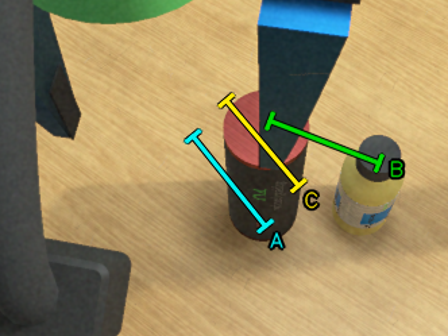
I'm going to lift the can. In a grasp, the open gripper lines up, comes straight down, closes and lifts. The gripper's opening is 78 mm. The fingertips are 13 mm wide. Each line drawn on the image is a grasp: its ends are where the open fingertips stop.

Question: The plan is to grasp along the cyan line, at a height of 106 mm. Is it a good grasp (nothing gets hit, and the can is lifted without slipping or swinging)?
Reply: No.
